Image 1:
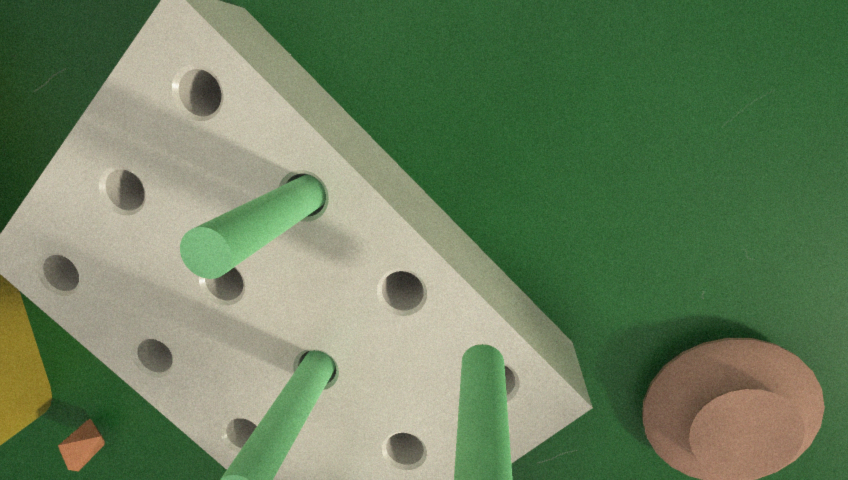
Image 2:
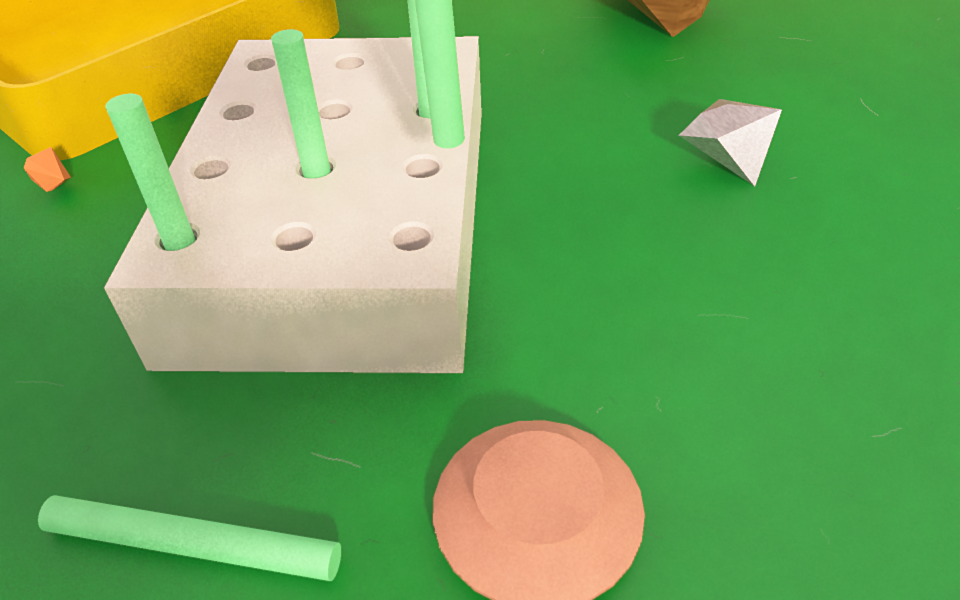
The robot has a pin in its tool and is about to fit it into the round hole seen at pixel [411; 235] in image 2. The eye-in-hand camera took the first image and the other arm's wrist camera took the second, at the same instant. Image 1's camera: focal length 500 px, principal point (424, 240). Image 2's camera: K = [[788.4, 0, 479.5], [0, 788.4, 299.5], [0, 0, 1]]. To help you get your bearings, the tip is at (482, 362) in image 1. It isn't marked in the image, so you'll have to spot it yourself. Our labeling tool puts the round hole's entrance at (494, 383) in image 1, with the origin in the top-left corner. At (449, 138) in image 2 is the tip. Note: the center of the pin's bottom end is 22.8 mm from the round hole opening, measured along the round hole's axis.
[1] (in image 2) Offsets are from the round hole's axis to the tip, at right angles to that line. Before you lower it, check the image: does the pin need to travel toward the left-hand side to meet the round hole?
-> Yes

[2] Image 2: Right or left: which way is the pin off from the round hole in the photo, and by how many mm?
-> Right, 14 mm

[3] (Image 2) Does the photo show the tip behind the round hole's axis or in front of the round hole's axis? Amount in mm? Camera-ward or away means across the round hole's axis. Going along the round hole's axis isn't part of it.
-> behind, 14 mm

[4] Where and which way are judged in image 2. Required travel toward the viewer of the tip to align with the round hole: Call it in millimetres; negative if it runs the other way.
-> 14
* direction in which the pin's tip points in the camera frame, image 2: [0.06, 0.67, 0.74]
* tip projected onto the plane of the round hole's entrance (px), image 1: (484, 316)
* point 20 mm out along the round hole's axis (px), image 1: (494, 431)

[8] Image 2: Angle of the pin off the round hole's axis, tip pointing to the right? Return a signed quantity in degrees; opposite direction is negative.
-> 2
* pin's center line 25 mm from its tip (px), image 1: (483, 448)
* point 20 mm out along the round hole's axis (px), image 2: (404, 180)
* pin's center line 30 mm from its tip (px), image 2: (438, 44)
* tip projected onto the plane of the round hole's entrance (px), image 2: (453, 201)

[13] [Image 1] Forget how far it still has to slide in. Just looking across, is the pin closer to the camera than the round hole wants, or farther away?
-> closer
